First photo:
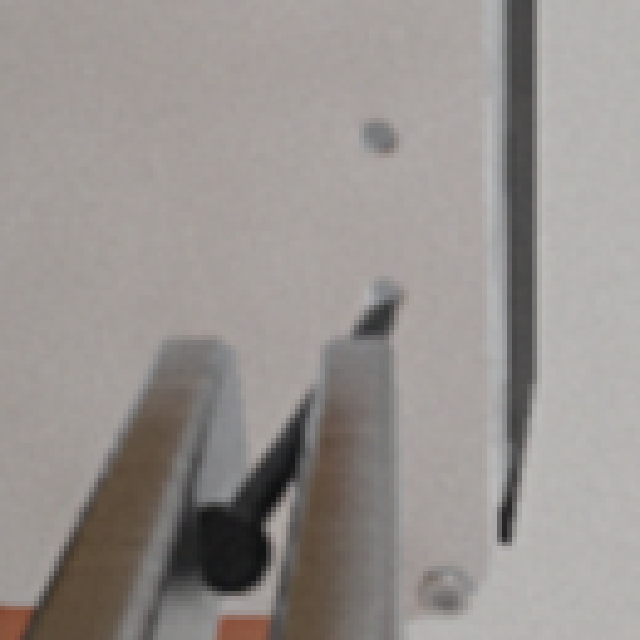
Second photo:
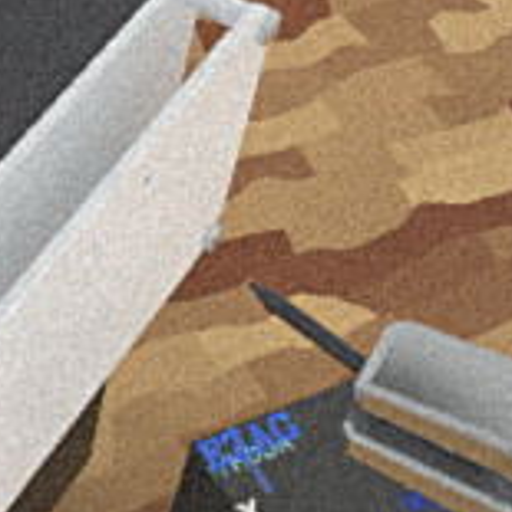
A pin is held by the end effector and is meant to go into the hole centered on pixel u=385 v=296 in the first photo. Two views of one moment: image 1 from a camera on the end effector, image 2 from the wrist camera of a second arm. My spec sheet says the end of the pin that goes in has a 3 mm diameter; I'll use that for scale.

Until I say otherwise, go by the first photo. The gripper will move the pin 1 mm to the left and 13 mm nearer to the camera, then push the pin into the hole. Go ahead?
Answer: Not yet. That move goes the wrong way. Swing the pin's back end 9° to the right, pivoting on its tip. Shift the pin 1 mm to the left and 13 mm further from the camera. Then slide it straight in.
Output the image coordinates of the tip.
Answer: [394, 299]
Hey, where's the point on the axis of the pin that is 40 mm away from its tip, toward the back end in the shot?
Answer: [229, 541]
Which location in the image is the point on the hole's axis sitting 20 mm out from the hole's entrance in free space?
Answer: [353, 401]
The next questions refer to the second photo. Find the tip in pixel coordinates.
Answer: [247, 282]
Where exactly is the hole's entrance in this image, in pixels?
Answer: [149, 180]
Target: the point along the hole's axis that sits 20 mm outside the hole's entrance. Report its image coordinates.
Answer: [261, 239]
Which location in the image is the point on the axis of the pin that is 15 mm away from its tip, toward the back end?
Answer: [332, 344]
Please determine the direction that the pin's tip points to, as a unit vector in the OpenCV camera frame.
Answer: [-0.76, -0.59, 0.27]
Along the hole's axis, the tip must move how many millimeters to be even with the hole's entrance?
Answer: 23 mm
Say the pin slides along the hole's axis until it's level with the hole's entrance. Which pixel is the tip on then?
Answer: [112, 210]
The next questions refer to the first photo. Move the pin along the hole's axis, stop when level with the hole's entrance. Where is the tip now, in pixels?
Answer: [427, 185]
